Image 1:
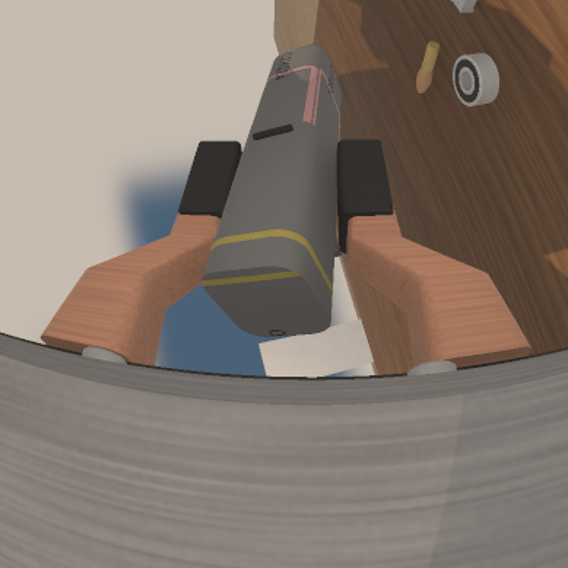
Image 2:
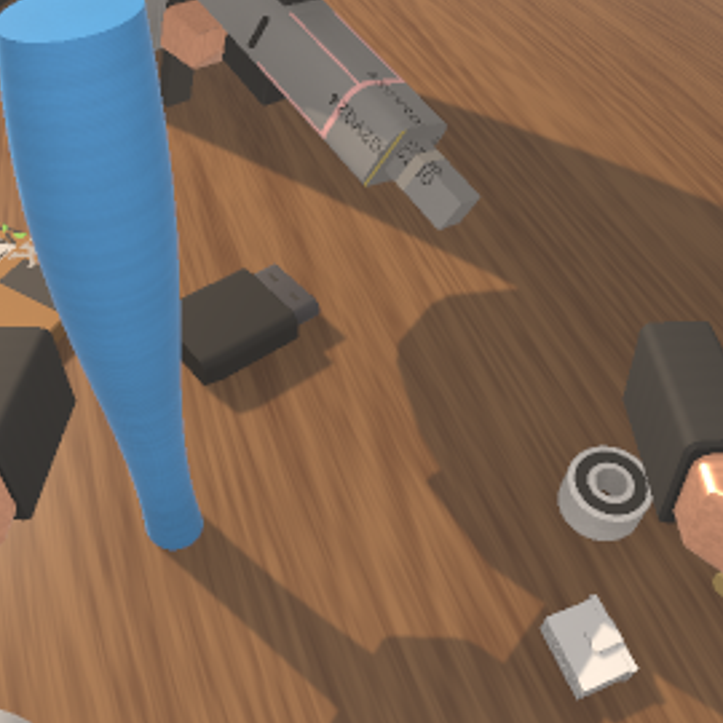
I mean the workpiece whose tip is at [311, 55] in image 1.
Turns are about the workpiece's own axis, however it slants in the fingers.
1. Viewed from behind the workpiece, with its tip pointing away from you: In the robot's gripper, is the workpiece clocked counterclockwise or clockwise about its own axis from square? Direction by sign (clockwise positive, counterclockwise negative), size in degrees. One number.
-18.4
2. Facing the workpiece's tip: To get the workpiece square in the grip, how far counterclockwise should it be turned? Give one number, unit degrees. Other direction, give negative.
+18.4
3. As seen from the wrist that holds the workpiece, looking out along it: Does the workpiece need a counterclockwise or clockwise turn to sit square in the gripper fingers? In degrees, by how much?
Clockwise, 18.4 degrees
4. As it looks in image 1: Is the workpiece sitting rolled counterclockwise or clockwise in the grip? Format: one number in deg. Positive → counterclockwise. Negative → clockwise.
+18.4
